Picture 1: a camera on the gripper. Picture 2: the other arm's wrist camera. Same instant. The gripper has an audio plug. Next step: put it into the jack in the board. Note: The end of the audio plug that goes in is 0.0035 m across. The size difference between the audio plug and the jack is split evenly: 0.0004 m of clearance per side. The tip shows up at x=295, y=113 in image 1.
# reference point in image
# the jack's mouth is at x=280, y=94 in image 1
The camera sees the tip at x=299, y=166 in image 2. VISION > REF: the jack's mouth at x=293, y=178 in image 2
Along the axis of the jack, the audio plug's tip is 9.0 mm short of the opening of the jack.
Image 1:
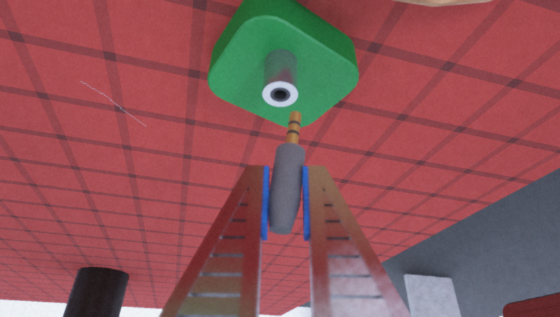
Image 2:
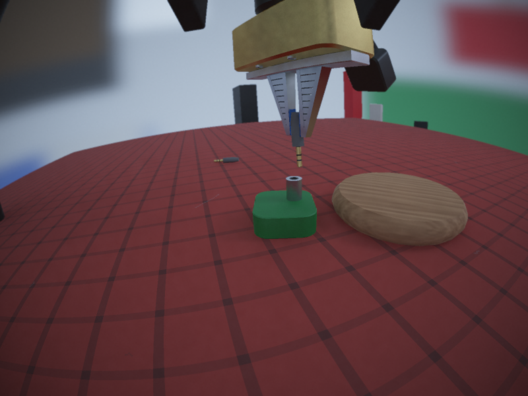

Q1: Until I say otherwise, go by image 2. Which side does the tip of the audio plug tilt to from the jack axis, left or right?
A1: Right

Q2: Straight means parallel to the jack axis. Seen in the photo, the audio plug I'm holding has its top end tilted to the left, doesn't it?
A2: Yes

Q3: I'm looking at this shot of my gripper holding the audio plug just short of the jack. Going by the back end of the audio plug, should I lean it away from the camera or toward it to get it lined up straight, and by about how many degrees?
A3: Toward the camera, 6.0°

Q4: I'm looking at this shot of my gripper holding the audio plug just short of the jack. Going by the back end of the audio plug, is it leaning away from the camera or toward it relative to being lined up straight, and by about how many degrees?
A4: Away from the camera, 6.0°

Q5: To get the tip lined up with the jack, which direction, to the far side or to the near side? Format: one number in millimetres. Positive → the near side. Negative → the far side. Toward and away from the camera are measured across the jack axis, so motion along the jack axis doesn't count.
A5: -2.8

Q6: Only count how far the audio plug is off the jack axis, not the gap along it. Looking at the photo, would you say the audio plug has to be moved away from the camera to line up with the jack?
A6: Yes
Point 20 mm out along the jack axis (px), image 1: x=279, y=146
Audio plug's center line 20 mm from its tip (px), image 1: x=288, y=170
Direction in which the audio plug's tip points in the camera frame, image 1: [0.13, -0.81, 0.57]
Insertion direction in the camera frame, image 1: [0.01, -0.84, 0.55]
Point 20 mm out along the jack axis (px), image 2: x=293, y=150
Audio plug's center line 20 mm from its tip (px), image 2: x=297, y=137
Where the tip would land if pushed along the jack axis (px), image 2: x=299, y=179
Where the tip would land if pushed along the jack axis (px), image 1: x=295, y=91
